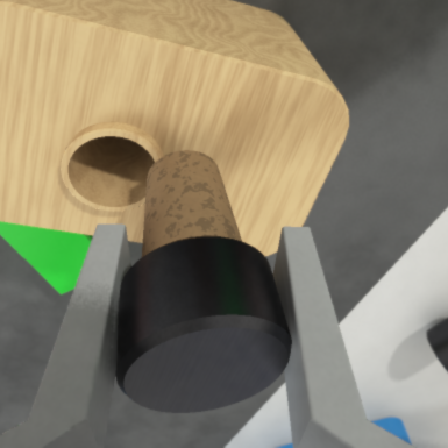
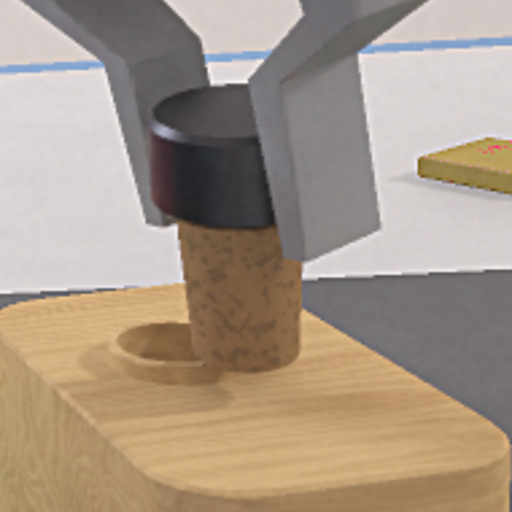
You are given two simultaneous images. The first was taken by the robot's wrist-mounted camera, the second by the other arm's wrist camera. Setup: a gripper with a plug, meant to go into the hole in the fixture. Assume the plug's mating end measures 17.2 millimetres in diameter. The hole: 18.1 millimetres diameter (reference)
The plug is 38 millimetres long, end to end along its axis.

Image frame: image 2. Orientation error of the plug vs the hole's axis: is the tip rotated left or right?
right

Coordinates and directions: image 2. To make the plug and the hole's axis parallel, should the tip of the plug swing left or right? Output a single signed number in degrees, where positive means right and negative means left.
-2

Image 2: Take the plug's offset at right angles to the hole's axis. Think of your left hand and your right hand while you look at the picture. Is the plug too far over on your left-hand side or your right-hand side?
It's too far over on the right-hand side.

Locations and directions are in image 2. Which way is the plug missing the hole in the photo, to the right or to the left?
It's missing it to the right.

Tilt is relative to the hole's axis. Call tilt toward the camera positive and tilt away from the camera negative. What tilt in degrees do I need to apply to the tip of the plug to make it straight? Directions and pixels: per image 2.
+7°

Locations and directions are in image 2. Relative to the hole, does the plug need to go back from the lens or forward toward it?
Back from the lens, 10.8 mm.

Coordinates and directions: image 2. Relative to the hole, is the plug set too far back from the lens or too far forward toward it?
Too far forward toward the lens, 10.8 mm.
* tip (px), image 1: (183, 178)
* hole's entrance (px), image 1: (113, 173)
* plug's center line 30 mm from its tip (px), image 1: (201, 319)
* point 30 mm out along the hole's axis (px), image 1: (85, 296)
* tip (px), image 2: (245, 349)
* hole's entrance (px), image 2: (176, 342)
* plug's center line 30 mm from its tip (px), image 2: (236, 159)
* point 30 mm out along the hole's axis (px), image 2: (172, 153)
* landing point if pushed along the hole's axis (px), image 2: (246, 369)
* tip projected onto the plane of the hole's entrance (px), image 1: (183, 169)
